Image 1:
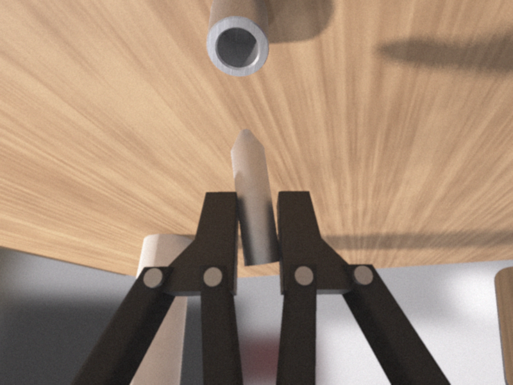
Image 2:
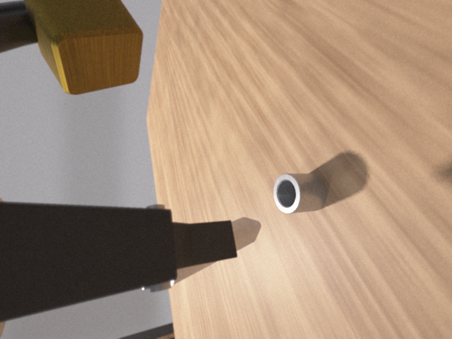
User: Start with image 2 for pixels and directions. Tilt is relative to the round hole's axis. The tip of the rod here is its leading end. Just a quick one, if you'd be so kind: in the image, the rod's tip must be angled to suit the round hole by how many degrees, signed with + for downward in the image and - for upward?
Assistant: +12°
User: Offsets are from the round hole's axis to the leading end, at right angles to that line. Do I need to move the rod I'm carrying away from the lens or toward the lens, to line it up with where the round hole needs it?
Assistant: I need to move it away from the lens.
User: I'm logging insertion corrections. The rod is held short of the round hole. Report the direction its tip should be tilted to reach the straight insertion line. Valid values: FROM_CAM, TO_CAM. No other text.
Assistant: TO_CAM
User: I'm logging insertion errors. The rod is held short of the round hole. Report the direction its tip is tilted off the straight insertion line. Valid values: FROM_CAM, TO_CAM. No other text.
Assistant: FROM_CAM
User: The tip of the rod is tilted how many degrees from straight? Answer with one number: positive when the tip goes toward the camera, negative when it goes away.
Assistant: -10°
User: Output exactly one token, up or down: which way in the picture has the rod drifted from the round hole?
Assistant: down
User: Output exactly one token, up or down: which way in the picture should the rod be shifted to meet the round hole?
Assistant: up
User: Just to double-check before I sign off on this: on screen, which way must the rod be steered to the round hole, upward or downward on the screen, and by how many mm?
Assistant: Upward, 14.0 mm
